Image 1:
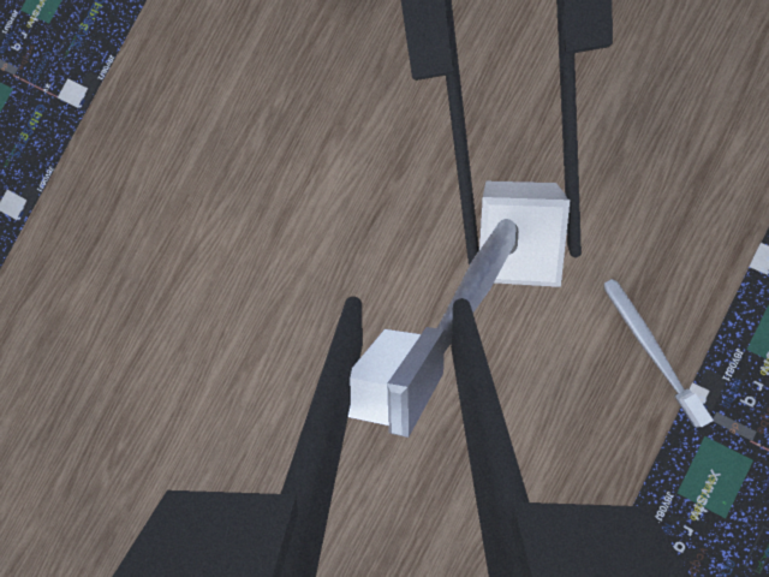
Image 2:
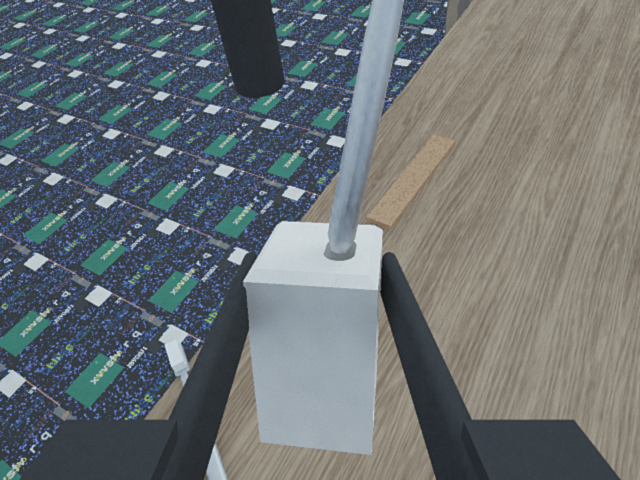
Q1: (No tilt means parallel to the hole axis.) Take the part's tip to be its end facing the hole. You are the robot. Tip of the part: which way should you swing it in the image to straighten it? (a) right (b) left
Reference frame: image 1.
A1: b
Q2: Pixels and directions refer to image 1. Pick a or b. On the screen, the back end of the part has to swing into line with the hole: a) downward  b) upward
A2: b
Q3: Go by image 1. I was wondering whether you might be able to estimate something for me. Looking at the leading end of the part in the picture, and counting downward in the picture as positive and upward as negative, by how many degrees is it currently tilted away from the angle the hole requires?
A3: -5°
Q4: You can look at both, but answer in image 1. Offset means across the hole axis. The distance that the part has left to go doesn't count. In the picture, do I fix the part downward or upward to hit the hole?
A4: Fix it downward in the picture.
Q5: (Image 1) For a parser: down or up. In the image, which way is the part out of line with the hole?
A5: up
